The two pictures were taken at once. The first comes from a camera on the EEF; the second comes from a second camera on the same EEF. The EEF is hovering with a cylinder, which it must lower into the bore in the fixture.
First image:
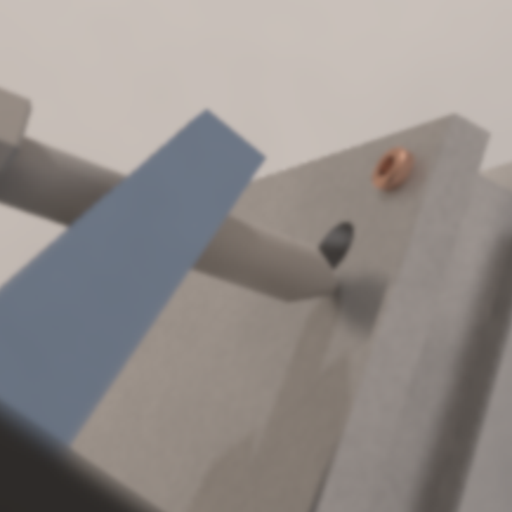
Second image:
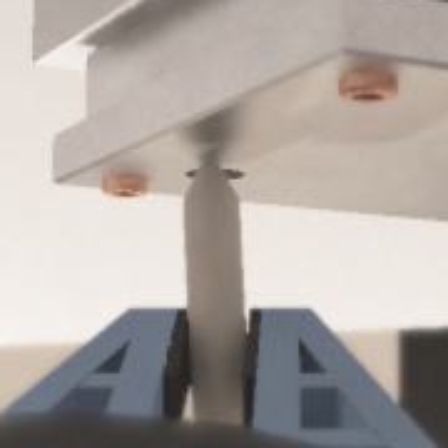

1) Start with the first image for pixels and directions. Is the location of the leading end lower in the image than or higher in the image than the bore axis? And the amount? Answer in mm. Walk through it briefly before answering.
Leading end at (332, 286), bore at (332, 249)
Gap along the axis ≈ 0.2 mm
Pushed straight in, it lands at (334, 286)
Its miss has a component of 34.4 px down in the image
Scale that way ≈ 11.4 px/mm
Offset = 34.4 / 11.4 = 3.0 mm
Final answer: 3.0 mm lower

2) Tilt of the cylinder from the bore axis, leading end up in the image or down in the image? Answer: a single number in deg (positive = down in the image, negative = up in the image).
-2

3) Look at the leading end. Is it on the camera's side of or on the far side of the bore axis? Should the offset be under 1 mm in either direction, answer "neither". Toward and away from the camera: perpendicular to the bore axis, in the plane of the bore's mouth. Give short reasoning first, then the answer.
The first image: leading end at (332, 286), bore at (332, 249)
The second image: leading end at (209, 166), bore at (215, 174)
Let g be the gap along the axis, d the offset away from the first image's camera, and s the offset downward in the first image
s ≈ 3.0 mm
In the first image it looks -1.7 mm out along the axis: 0.89 g + 0.45 d - 0.01 s = -1.7
In the second image it looks -0.5 mm across the axis (right is positive): 0.68 d + 0.74 s = -0.5
Solving: g = 0.1 mm, d = -4.0 mm
Final answer: Camera's side

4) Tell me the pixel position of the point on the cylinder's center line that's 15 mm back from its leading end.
(174, 228)

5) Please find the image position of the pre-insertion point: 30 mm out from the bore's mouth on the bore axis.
(11, 108)

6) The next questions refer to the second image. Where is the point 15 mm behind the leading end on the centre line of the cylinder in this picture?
(217, 327)

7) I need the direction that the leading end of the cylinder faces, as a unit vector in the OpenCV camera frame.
[-0.05, -0.99, 0.15]

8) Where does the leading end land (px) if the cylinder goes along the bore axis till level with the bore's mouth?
(209, 164)

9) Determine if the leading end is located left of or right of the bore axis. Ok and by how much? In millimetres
0.5 mm left

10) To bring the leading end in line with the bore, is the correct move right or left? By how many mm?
0.5 mm right

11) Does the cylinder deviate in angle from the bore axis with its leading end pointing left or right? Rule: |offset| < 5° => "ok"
ok

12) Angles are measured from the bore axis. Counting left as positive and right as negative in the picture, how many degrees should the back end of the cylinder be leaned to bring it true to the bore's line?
3°
